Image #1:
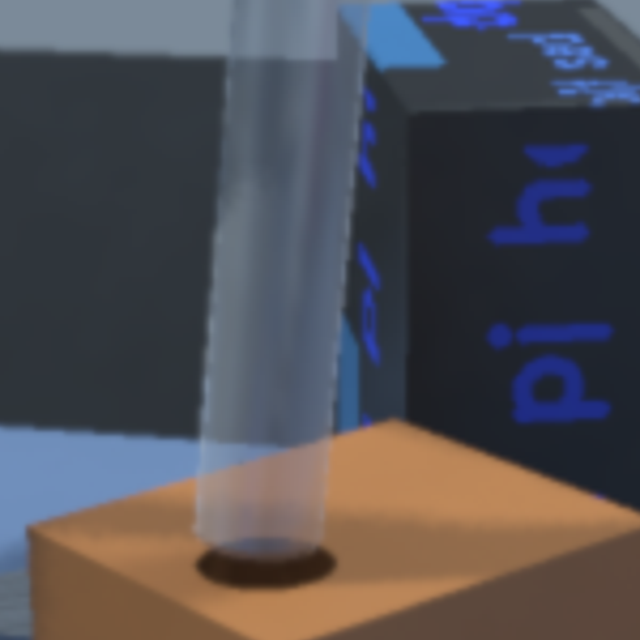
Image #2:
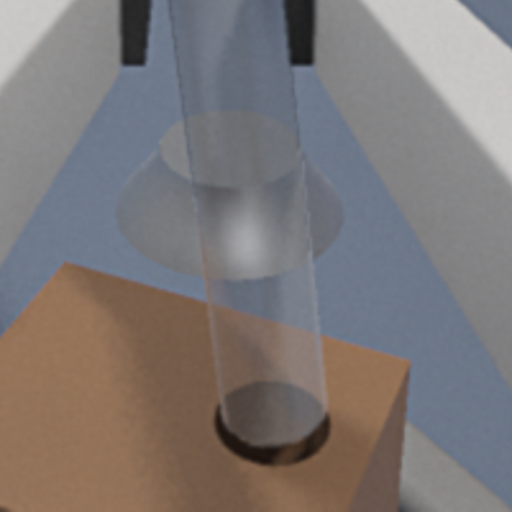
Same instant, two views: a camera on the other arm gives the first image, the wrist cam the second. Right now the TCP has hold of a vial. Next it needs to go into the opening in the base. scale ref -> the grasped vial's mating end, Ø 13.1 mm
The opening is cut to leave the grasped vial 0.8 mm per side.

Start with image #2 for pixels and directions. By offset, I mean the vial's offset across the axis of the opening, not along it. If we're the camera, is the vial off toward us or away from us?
toward us

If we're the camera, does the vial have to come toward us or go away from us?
away from us

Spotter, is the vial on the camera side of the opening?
Yes

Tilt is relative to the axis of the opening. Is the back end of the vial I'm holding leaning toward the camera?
No.

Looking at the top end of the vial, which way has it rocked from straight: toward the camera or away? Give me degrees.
Away from the camera, 2°

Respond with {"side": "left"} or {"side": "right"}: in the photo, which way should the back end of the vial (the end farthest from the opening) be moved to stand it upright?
{"side": "right"}

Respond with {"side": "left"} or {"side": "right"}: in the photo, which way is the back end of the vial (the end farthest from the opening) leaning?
{"side": "left"}

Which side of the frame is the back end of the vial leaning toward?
Left
